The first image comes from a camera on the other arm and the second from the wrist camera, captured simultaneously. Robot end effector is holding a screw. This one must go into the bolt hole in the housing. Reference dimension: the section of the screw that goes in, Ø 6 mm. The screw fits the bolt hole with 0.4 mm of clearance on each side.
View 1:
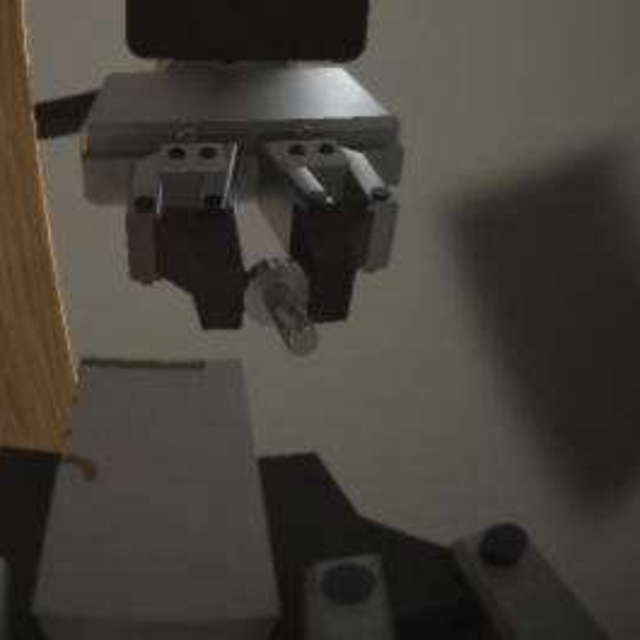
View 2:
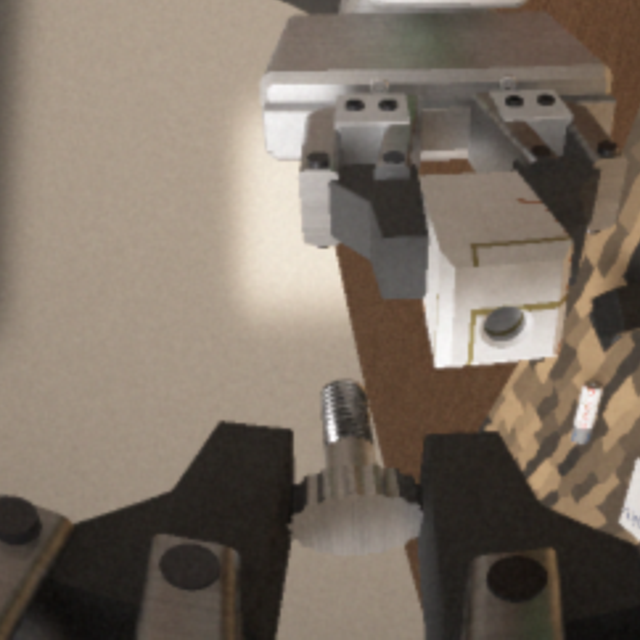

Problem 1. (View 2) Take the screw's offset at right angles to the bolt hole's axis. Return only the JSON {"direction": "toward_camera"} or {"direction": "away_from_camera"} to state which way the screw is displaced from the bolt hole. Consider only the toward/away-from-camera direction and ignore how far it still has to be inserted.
{"direction": "toward_camera"}
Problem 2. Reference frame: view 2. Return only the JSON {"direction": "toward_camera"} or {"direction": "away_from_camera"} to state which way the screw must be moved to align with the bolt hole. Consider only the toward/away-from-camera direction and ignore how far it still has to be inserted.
{"direction": "away_from_camera"}
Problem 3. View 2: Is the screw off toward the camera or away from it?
toward
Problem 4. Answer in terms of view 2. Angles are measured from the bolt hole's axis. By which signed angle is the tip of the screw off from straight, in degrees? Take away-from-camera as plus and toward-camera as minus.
-8.3°
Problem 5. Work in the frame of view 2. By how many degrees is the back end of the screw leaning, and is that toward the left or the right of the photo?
3.7°, toward the right.
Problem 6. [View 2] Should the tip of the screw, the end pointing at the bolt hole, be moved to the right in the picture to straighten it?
Yes
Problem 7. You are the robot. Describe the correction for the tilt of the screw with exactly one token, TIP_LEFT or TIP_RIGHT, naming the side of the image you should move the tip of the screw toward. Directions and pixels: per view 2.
TIP_RIGHT
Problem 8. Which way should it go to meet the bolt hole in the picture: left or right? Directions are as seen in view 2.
Right
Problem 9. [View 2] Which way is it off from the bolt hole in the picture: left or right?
Left
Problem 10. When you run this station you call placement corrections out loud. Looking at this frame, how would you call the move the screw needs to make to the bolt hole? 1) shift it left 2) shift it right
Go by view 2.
2
